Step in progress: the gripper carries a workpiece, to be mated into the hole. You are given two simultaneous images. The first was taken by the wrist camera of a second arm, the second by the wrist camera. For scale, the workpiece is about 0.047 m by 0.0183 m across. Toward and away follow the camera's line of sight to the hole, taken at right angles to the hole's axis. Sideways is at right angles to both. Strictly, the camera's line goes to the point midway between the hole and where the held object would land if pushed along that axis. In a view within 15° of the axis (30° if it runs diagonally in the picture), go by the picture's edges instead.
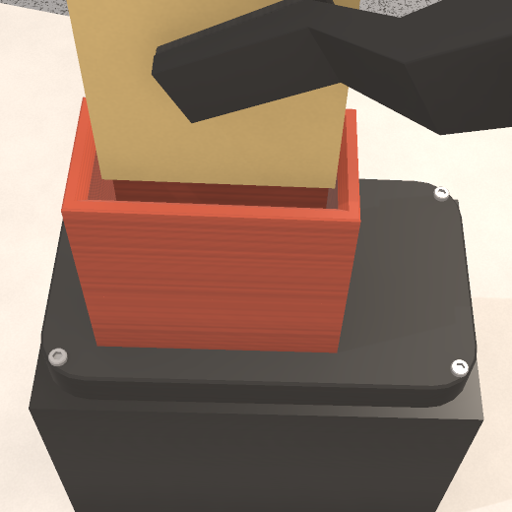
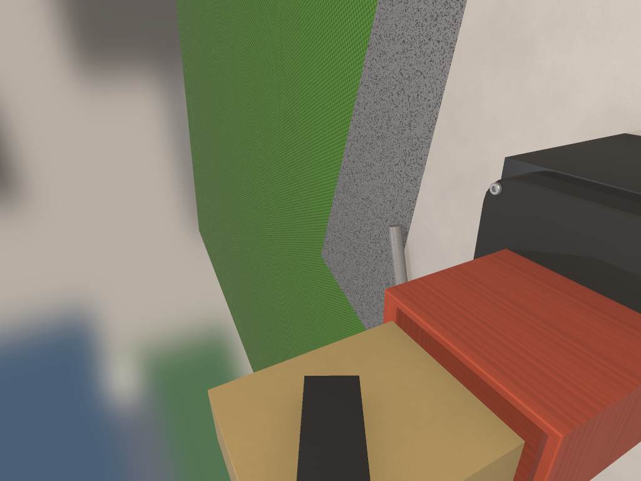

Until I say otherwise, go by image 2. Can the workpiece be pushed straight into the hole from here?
Yes. It's lined up and straight, so guide it straight in.
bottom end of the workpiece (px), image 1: (221, 150)
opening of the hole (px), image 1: (216, 156)
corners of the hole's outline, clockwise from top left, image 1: (100, 111), (337, 121), (339, 203), (85, 193)
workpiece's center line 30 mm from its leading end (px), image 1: (218, 40)
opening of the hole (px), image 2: (445, 389)
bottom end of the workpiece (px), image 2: (443, 395)
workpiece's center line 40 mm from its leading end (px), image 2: (310, 461)
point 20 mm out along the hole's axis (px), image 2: (385, 419)
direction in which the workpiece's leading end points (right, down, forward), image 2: [0.89, -0.22, 0.40]
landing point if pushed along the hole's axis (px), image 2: (448, 392)
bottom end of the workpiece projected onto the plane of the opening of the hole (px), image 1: (221, 156)
